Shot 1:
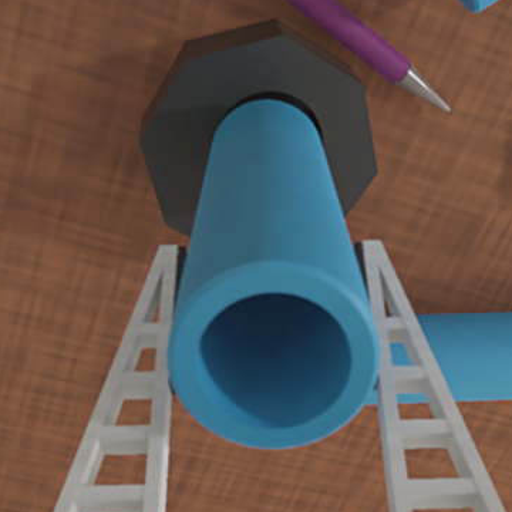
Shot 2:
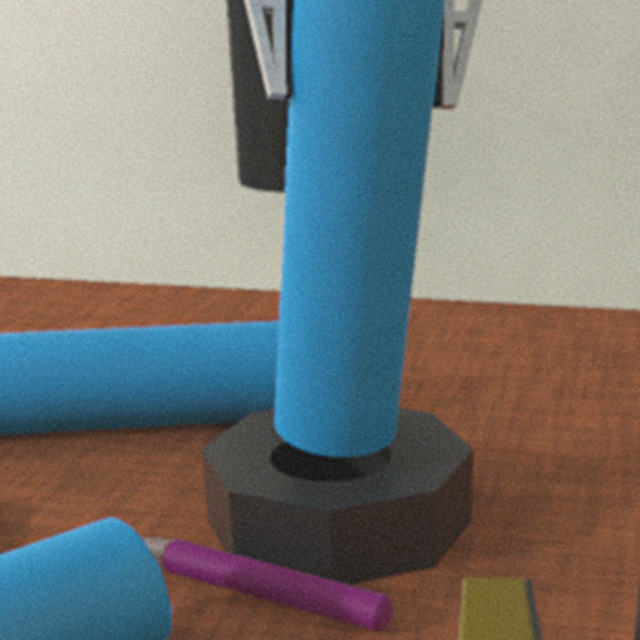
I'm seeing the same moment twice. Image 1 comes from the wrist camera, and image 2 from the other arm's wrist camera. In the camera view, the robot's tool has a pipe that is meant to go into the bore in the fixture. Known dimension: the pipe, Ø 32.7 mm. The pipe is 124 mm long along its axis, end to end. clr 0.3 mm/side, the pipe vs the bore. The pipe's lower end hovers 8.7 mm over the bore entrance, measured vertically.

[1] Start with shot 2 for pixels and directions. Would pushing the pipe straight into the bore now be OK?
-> Not yet. Swing the pipe's rear end 6° left and 6° away from the camera, pivoting on its tip. Shift the pipe 0.0016 m left. Then guide it straight in.
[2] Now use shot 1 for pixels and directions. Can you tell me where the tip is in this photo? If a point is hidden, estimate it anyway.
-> (266,155)
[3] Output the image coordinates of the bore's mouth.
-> (268,144)
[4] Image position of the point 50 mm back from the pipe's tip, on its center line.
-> (268,208)
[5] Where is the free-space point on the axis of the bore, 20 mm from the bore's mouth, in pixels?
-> (276,169)
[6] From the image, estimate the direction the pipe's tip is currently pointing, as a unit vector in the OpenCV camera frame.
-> [0.00, -0.39, 0.92]
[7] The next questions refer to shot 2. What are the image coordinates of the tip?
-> (335,425)
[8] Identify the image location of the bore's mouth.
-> (330,455)
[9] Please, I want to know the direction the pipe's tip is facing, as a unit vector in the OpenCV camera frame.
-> [-0.11, 0.82, 0.57]
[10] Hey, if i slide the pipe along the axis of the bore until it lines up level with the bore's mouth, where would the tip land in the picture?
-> (336,455)
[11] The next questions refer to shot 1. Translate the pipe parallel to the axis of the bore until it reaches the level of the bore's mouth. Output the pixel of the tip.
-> (263,144)
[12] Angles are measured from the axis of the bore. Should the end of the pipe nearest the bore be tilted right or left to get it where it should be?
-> left
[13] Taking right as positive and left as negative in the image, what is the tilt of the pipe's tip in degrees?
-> 3°
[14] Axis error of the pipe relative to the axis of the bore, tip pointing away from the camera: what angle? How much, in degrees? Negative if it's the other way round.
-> 8
